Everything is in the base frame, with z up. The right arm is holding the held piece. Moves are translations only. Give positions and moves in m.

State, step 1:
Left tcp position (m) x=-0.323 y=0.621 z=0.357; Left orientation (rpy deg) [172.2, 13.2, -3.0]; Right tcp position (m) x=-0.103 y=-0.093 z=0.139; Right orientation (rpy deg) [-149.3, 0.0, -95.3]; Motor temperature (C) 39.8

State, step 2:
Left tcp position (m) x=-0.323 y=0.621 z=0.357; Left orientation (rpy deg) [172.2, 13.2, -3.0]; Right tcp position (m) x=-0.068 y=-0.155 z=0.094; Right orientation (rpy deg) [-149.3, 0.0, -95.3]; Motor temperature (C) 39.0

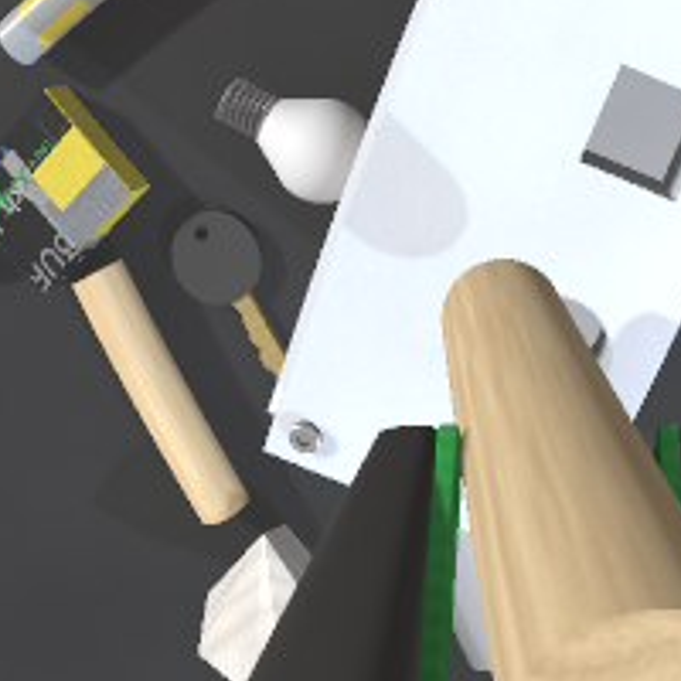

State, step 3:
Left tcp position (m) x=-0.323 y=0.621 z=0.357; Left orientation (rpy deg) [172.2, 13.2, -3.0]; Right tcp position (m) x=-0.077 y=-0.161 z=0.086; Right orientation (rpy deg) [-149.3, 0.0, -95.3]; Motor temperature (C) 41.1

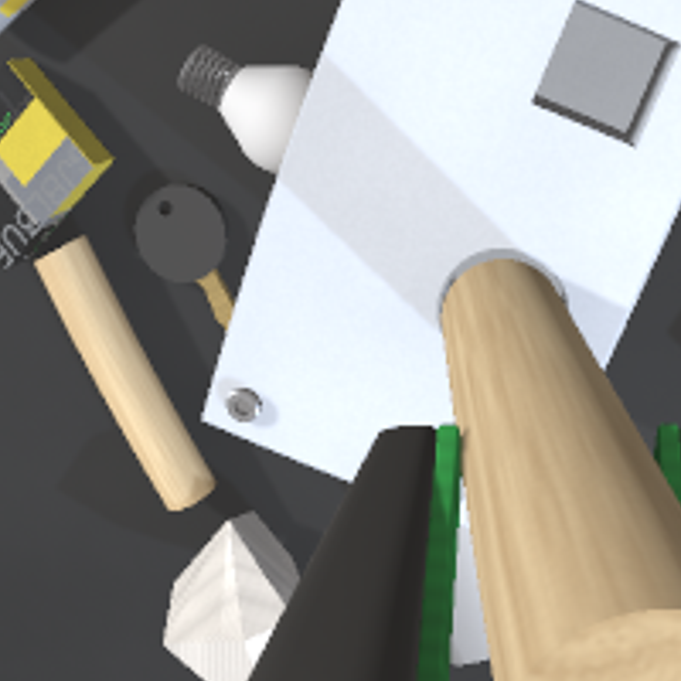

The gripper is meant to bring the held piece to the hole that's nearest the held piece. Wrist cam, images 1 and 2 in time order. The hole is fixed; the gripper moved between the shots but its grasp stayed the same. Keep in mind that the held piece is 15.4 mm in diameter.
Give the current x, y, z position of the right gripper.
x=-0.077 y=-0.161 z=0.086
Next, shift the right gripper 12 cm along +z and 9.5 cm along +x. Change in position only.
x=0.095 y=0.000 z=0.120
